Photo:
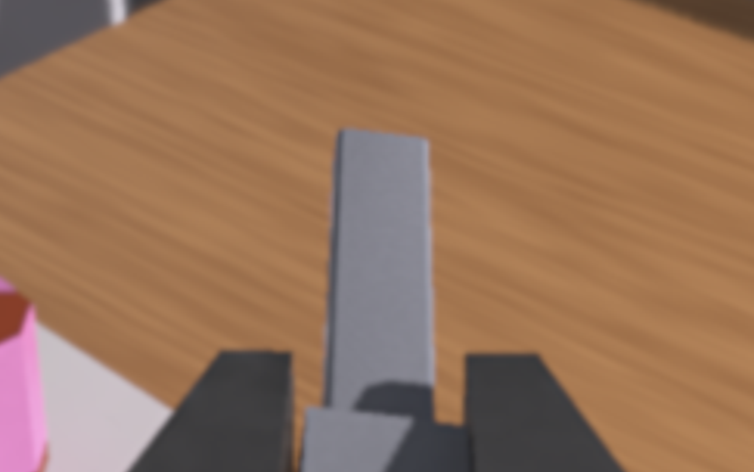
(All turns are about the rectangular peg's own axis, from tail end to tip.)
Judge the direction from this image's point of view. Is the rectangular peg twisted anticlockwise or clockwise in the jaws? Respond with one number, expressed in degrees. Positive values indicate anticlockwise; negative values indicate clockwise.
-7.6

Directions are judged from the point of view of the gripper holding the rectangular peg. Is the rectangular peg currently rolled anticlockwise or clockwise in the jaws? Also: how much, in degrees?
7.6° clockwise

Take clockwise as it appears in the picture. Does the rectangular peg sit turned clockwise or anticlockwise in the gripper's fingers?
Clockwise

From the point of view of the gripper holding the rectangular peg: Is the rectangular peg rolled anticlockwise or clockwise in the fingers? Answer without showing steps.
Clockwise
